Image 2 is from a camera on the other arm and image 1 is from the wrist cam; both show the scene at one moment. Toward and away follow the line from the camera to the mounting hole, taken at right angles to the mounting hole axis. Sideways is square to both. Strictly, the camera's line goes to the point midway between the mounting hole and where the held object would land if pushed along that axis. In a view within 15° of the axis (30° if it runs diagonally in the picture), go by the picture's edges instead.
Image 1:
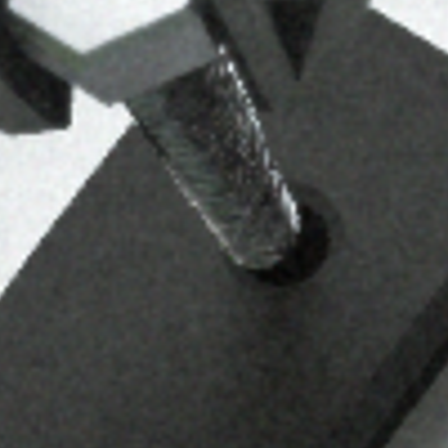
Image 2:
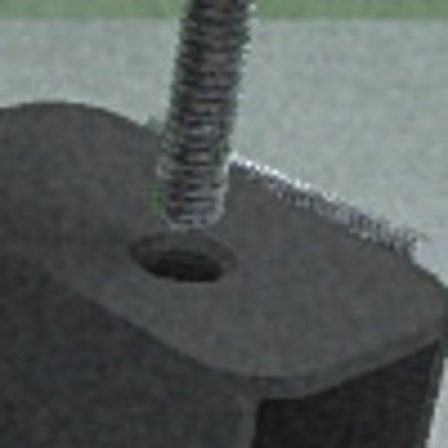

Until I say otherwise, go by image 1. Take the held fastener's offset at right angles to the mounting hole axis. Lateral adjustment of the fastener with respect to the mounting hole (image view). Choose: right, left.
Right
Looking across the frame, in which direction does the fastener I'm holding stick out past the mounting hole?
To the left.
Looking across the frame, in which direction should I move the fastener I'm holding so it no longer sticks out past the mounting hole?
To the right.
